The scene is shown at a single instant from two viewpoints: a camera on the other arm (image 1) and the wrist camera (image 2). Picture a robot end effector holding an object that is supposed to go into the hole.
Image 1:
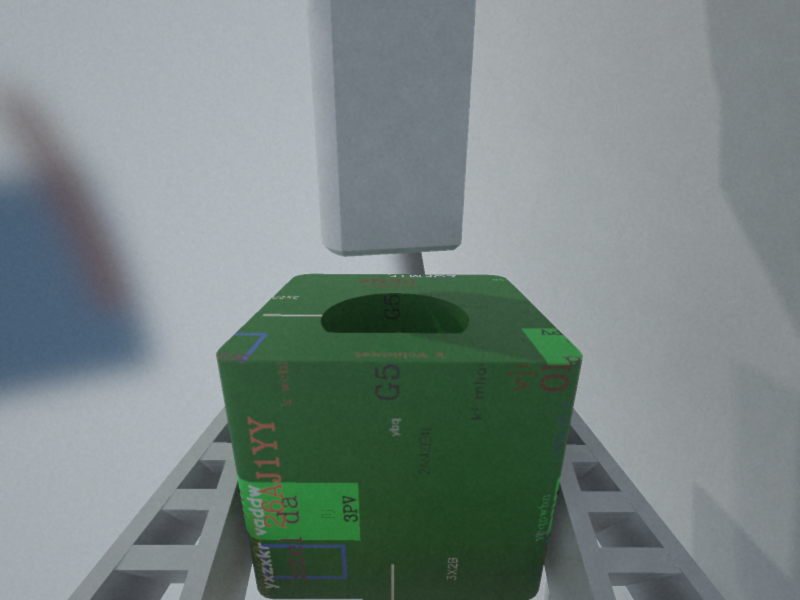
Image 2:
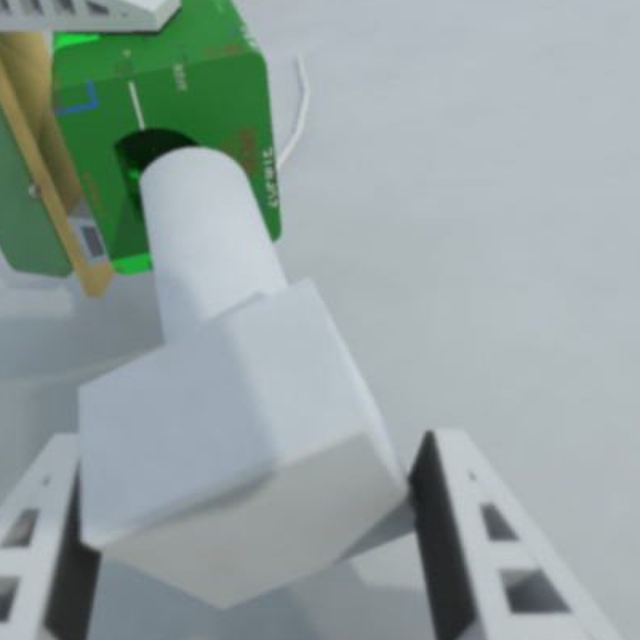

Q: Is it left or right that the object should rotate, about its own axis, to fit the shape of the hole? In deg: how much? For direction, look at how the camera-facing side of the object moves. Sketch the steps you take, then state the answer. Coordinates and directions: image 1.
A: Across its tip, its midline runs from (329, 250) to (448, 243)
Matched to the hole, that would run from (330, 246) to (453, 247)
So it's rolled about 18° right
So: left, 18°
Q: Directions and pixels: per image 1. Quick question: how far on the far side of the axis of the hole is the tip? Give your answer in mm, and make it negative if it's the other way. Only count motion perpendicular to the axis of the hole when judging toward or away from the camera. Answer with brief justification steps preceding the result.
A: Image 1: tip at (391, 246), hole at (395, 315)
Image 2: tip at (192, 197), hole at (157, 179)
Let g be the gap along the axis, d the offset away from image 1's camera, and s the offset to the right in image 1
s ≈ -0.6 mm
In image 1 it looks 13.0 mm out along the axis: 0.93 g + 0.37 d = 13.0
In image 2 it looks 7.0 mm across the axis (right is positive): 1.0 d + 0.08 s = 7.0
Solving: g = 11.2 mm, d = 7.0 mm
So: 7.0
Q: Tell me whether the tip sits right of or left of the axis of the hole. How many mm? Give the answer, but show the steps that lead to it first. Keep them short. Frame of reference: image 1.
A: Tip at (391, 246), hole at (395, 315)
Gap along the axis ≈ 11.1 mm
Pushed straight in, it lands at (391, 302)
Its miss has a component of 3.3 px left
Scale that way ≈ 5.28 px/mm
Offset = 3.3 / 5.28 = 0.6 mm
So: left, 0.6 mm
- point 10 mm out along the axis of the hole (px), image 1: (395, 261)
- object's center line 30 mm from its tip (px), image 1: (391, 63)
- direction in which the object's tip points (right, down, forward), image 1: [-0.01, 0.95, 0.33]
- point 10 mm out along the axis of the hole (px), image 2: (161, 203)
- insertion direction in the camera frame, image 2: [-0.24, -0.70, 0.67]
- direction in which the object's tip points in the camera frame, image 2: [-0.24, -0.70, 0.67]
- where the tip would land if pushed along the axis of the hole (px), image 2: (185, 170)
